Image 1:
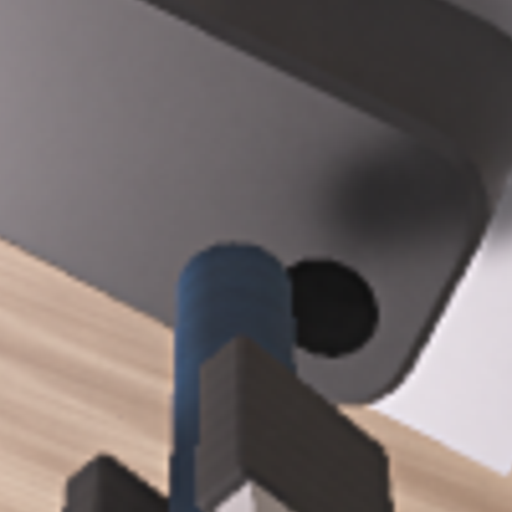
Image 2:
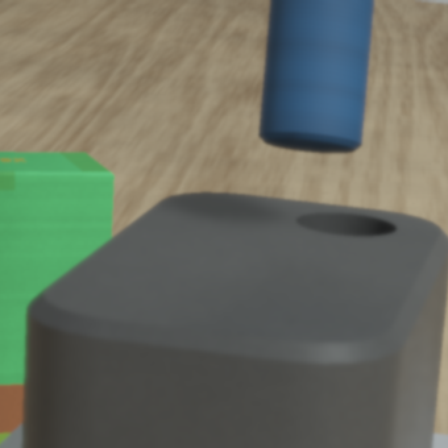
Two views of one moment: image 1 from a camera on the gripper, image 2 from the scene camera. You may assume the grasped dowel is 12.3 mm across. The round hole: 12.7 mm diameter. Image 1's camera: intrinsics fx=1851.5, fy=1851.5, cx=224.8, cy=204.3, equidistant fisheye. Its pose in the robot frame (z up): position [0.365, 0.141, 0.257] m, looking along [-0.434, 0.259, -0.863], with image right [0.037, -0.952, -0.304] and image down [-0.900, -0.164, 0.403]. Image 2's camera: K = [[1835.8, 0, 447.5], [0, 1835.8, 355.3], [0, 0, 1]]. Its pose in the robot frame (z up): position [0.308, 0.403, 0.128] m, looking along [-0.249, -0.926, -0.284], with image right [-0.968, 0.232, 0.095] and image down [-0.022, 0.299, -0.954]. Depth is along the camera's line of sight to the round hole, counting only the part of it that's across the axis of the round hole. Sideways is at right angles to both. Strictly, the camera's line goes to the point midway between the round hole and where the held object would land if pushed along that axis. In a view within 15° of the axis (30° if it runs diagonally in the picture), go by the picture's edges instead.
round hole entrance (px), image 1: [324, 308]
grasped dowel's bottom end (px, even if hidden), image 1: [234, 287]
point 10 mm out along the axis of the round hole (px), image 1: [300, 349]
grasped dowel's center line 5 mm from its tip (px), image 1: [234, 312]
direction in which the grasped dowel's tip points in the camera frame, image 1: [0.00, -0.49, 0.87]
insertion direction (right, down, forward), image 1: [0.30, -0.40, 0.86]
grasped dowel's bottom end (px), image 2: [309, 146]
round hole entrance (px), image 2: [346, 224]
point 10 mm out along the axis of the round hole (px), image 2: [352, 145]
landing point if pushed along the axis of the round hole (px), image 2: [303, 236]
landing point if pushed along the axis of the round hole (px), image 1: [263, 244]
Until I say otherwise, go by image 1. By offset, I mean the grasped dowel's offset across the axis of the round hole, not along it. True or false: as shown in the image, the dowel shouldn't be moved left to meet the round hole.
True
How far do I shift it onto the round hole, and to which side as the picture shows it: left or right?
9.7 mm to the right
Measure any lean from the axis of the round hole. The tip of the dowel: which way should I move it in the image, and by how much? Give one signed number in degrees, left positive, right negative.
-17.8°
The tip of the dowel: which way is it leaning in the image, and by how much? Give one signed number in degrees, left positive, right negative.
17.8°
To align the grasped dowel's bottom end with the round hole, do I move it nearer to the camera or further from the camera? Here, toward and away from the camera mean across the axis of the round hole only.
further
